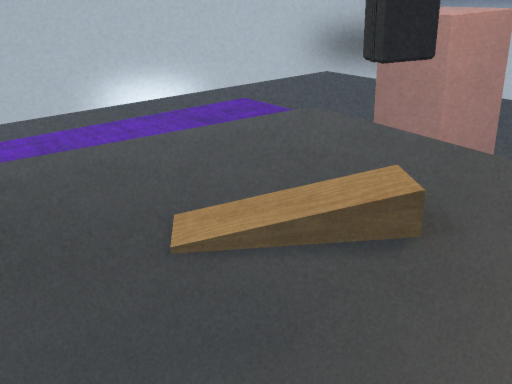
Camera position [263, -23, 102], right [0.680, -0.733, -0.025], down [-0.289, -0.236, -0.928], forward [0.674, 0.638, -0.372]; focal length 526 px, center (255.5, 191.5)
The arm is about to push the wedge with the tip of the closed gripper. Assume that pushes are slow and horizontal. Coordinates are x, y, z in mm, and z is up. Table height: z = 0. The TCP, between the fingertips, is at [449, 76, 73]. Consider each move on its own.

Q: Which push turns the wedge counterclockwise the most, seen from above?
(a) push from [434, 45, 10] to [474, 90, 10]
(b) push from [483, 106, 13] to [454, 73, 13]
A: (a)

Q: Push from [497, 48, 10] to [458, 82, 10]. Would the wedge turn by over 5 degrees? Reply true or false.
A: false

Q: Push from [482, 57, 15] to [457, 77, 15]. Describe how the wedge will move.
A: It slides along with almost no turn.
